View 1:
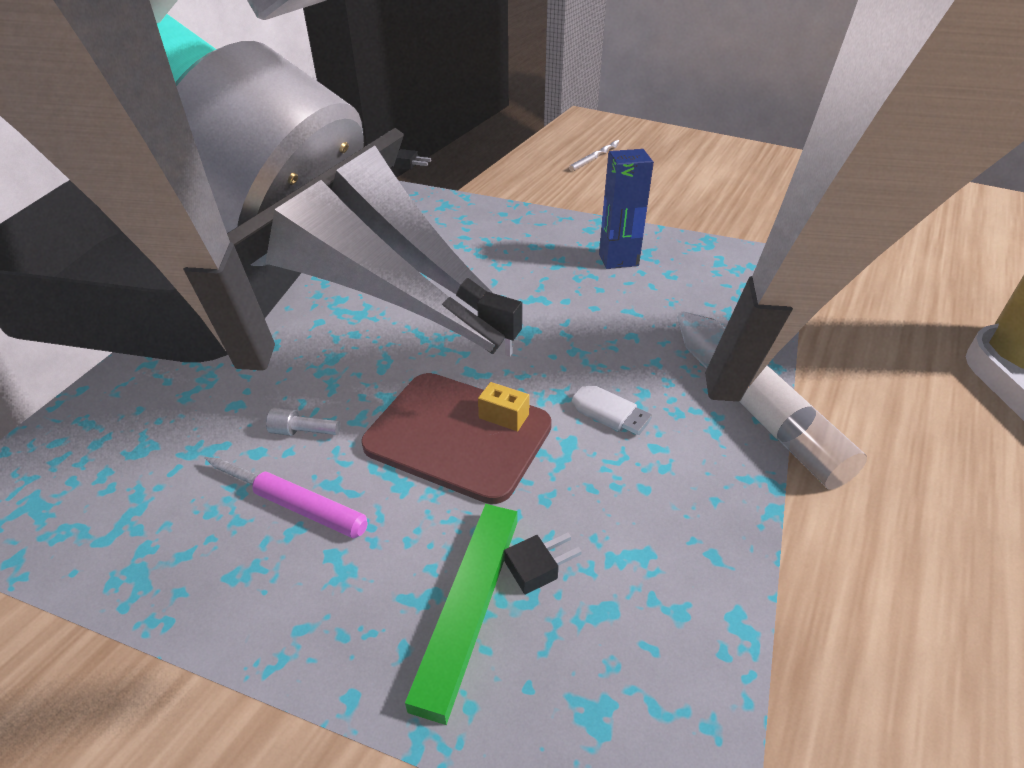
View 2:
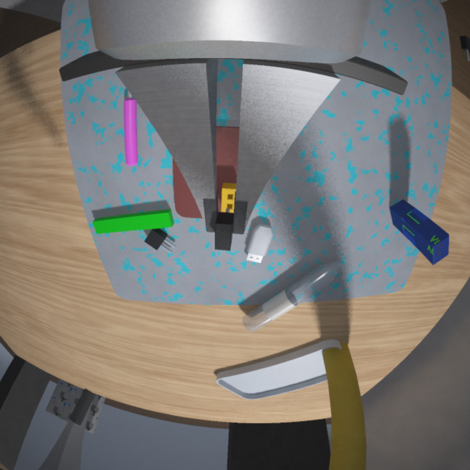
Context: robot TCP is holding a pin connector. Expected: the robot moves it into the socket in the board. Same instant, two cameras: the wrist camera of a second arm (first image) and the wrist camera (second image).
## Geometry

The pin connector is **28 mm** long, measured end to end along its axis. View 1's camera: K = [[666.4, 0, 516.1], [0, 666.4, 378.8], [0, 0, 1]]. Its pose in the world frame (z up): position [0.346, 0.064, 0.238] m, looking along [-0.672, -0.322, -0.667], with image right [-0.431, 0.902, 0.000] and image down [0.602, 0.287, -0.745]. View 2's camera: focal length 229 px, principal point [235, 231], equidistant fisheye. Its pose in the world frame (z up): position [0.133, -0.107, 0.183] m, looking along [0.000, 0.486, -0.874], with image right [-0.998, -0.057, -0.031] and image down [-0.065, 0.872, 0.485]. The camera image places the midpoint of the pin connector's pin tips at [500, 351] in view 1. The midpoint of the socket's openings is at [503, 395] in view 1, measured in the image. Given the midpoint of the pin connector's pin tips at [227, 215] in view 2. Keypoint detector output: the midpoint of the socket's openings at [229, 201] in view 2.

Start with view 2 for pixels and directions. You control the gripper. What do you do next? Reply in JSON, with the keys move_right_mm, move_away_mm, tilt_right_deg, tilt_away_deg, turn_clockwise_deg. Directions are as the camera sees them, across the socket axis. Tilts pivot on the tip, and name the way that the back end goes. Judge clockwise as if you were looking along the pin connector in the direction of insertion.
{"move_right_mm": 0.1, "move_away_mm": 1.0, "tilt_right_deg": 2, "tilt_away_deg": -1, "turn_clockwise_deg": 0}
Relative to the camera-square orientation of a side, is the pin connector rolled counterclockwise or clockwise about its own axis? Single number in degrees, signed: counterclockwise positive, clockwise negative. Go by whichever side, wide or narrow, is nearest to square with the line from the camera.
9
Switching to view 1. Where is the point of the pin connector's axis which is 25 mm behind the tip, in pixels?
[499, 308]
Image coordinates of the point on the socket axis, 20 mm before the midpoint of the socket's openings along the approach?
[503, 364]
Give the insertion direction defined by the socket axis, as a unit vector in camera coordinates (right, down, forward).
[0.00, 0.75, 0.67]
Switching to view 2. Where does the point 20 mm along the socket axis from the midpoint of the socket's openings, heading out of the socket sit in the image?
[228, 212]
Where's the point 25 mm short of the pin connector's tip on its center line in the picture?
[223, 234]
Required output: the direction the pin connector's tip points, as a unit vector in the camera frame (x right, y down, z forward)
[0.07, -0.50, 0.86]
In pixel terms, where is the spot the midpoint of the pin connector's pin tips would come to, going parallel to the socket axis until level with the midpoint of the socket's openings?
[229, 200]
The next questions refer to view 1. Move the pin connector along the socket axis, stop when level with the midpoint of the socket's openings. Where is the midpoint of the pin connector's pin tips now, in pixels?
[501, 395]
